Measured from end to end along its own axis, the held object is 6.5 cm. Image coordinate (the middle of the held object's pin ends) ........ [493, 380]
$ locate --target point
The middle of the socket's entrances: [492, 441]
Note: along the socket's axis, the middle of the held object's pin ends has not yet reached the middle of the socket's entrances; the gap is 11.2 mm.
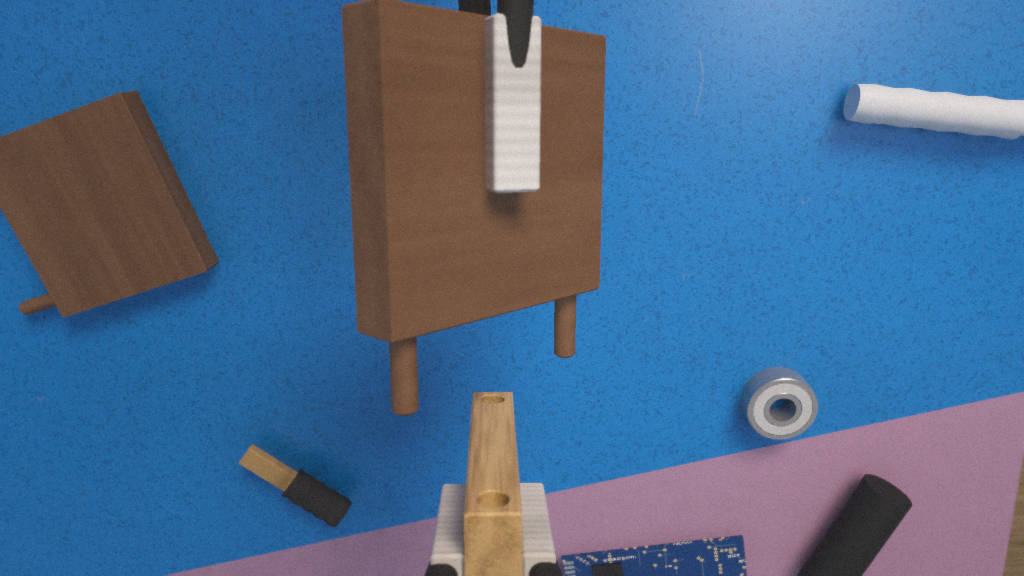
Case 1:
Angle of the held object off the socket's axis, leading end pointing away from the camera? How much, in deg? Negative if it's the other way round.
-1
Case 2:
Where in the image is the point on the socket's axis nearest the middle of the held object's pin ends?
[492, 385]
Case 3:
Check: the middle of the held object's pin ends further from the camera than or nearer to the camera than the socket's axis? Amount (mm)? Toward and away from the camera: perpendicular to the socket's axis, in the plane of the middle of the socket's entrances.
Further, 2.6 mm
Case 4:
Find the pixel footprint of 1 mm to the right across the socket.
5.2
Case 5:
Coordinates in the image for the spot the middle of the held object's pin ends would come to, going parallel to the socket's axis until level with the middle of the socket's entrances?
[494, 435]
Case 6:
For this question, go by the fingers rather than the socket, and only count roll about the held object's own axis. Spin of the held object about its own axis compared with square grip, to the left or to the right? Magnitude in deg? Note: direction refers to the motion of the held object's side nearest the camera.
Right, 26°
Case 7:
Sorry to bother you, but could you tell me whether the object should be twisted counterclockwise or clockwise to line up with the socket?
Counterclockwise
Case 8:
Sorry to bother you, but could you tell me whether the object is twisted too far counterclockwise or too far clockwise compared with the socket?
Clockwise
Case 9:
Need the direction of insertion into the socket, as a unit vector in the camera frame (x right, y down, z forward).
[0.00, 0.97, 0.22]
